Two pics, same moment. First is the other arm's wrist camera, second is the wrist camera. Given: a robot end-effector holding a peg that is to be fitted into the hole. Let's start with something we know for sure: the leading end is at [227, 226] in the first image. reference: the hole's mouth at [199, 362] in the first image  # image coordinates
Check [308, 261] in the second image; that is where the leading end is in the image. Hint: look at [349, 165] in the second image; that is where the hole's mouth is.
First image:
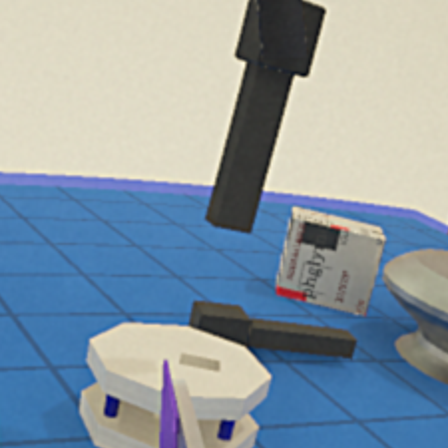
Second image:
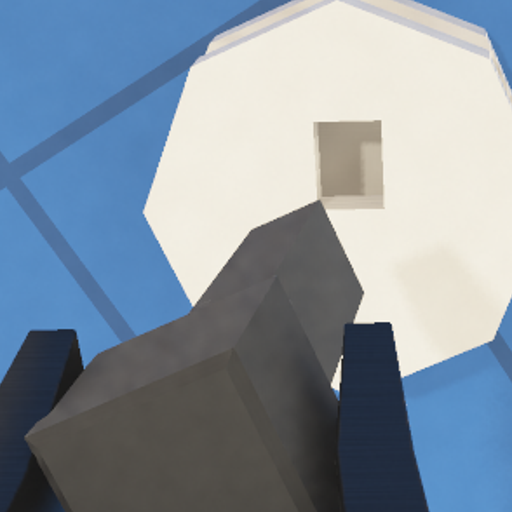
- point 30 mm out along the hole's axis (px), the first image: [217, 278]
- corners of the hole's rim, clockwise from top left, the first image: [180, 352], [220, 360], [219, 372], [178, 363]
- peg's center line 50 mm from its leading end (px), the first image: [268, 76]
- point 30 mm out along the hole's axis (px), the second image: [336, 221]
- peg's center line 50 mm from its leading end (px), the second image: [238, 390]
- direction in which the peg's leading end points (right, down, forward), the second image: [0.06, -0.30, 0.95]
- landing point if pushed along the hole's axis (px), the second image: [333, 166]
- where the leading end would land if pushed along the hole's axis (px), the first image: [200, 359]

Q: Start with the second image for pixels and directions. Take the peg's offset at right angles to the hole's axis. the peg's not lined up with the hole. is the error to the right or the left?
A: to the left

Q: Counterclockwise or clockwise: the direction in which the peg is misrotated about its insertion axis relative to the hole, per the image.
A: counterclockwise

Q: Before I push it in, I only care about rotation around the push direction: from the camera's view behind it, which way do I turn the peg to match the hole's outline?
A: Clockwise

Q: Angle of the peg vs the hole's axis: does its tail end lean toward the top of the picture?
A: yes

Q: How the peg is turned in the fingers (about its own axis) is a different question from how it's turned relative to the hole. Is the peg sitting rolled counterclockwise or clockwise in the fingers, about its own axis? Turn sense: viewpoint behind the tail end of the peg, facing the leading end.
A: counterclockwise

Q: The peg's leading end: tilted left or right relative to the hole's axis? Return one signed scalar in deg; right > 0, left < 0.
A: 3

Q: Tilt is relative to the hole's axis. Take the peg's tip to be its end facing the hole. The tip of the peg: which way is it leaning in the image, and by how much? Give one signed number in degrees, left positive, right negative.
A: -3°
